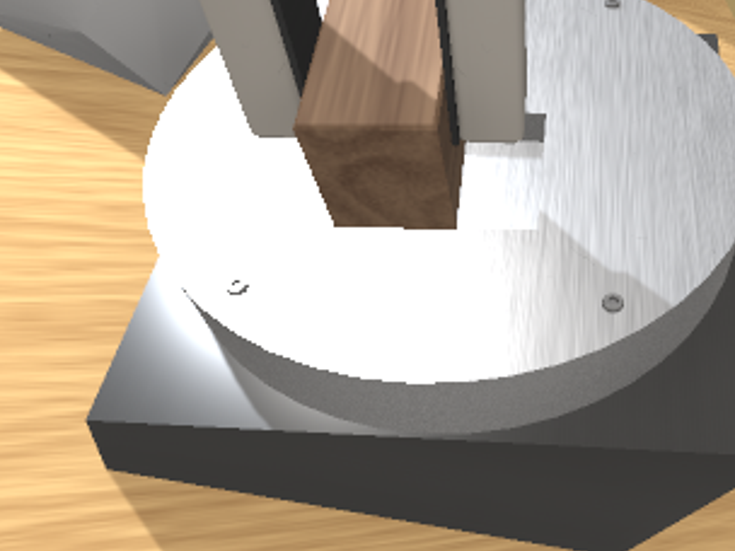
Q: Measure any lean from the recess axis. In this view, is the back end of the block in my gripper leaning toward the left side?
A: Yes
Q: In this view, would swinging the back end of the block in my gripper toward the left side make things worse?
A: Yes
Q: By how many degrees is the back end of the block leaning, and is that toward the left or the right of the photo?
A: 2°, toward the left.
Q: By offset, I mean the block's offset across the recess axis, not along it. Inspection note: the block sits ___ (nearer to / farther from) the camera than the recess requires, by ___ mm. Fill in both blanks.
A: Nearer to, 11.4 mm
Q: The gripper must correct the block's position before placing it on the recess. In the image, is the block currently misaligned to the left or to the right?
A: To the left
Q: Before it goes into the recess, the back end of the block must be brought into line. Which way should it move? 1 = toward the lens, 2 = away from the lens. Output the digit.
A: 2
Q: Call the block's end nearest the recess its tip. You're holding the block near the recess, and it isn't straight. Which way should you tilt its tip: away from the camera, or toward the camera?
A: toward
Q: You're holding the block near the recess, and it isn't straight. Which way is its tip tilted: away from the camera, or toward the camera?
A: away
